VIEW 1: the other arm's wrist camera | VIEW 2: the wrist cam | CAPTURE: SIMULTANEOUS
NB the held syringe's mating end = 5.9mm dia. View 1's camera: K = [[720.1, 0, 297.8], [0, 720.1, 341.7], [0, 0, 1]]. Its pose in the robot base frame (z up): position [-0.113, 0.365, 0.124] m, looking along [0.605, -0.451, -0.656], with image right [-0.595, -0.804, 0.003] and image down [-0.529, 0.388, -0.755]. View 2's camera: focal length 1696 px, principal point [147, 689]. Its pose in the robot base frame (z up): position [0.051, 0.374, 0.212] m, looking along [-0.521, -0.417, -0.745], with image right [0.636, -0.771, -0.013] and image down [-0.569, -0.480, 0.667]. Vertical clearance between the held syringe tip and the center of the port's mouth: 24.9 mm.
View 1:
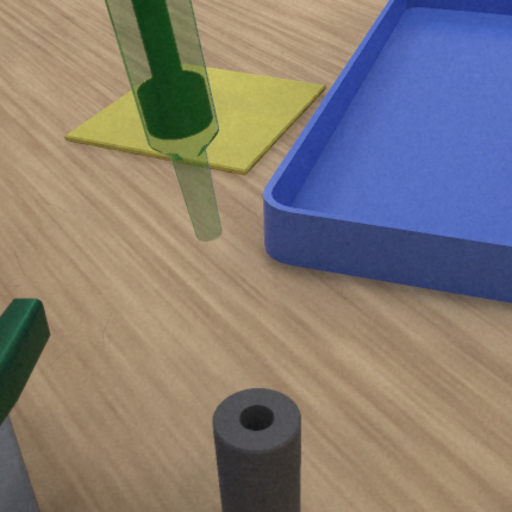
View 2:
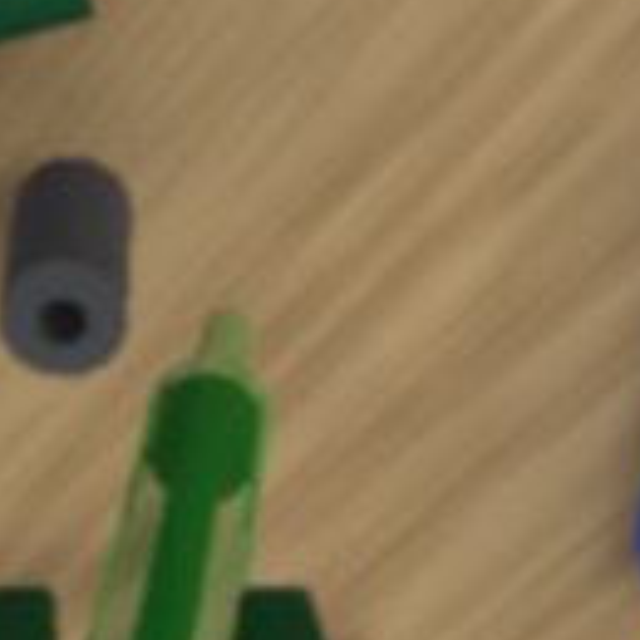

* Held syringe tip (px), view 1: [209, 233]
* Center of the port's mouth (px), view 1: [256, 417]
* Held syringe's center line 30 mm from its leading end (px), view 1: [167, 73]
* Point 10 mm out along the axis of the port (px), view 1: [254, 377]
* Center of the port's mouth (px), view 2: [62, 322]
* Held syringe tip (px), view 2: [228, 327]
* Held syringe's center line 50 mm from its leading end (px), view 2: [175, 582]
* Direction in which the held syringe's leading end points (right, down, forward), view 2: [0.12, -0.59, 0.80]
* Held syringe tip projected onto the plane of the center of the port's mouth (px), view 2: [223, 218]
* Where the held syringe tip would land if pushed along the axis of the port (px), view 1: [218, 338]

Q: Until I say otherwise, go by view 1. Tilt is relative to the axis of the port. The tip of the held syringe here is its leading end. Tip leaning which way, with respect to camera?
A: Away from the camera.

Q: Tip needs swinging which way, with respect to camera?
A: Toward the camera.

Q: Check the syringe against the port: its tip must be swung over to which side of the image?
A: Left

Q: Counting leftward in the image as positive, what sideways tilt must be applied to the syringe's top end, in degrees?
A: -8°

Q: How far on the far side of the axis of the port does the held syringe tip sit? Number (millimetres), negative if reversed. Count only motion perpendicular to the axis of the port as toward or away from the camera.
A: 22.7
